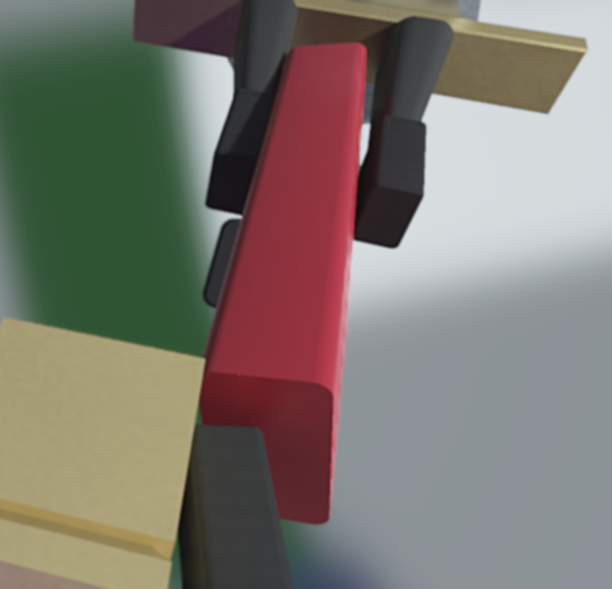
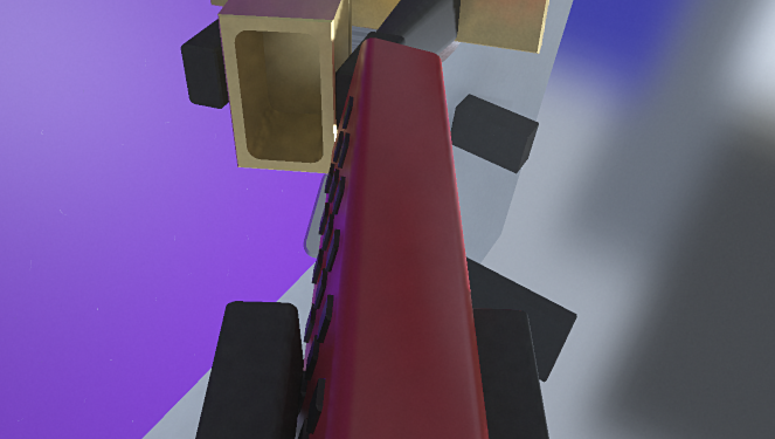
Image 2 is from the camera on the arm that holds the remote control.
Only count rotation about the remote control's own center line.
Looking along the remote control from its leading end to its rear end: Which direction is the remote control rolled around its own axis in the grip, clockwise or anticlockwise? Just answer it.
anticlockwise
